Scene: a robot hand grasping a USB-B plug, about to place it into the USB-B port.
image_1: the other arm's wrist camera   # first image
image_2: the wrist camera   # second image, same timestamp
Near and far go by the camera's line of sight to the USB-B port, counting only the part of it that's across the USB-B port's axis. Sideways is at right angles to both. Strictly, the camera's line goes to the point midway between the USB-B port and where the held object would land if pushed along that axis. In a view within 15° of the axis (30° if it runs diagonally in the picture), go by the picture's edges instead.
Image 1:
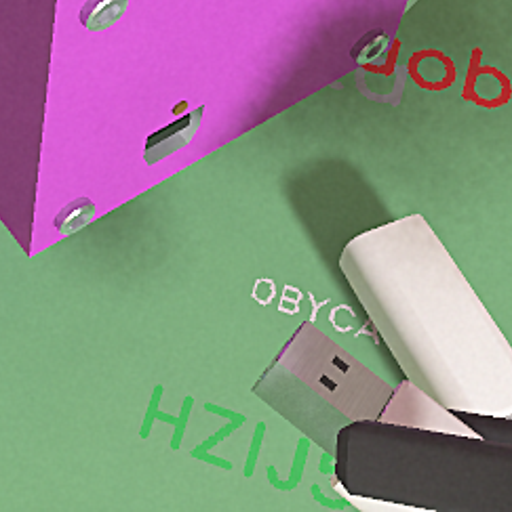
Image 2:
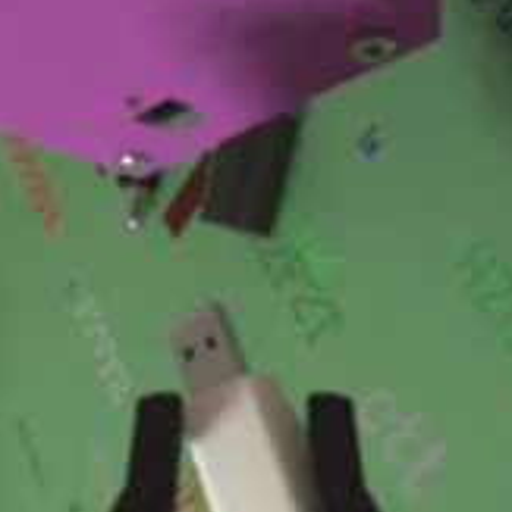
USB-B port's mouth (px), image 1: [172, 137]
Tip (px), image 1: [275, 357]
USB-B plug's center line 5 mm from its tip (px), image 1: [313, 387]
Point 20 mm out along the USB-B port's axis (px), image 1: [285, 269]
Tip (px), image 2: [198, 315]
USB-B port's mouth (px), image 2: [172, 117]
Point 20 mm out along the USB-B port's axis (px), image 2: [171, 263]
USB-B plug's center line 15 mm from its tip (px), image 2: [234, 412]
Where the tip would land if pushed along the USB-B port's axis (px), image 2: [199, 145]
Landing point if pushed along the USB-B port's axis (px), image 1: [138, 190]
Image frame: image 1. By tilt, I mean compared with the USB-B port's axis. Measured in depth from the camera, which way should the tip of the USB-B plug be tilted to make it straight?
Away from the camera
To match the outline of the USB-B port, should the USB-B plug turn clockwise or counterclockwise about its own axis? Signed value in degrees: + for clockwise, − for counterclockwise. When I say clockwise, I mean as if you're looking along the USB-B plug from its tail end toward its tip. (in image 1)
-20.6
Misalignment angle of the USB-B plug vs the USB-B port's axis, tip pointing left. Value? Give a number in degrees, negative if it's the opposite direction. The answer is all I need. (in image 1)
+12.3
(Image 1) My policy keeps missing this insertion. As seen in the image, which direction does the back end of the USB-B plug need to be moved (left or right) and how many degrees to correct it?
Left, 12.3 degrees
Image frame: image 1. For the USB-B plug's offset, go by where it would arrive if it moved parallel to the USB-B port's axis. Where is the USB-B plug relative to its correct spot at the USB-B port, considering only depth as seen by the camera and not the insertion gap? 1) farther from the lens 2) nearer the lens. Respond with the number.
1
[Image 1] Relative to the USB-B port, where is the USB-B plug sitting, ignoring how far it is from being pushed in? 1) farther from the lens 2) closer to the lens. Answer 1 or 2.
1
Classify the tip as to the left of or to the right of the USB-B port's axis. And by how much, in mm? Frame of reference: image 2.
4 mm right
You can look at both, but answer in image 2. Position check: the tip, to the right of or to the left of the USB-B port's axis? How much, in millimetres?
4 mm right
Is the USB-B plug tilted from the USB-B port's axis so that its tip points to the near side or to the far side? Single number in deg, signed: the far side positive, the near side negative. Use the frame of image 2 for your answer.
+7.9
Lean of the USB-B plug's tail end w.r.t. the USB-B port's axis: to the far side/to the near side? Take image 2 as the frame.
Near side
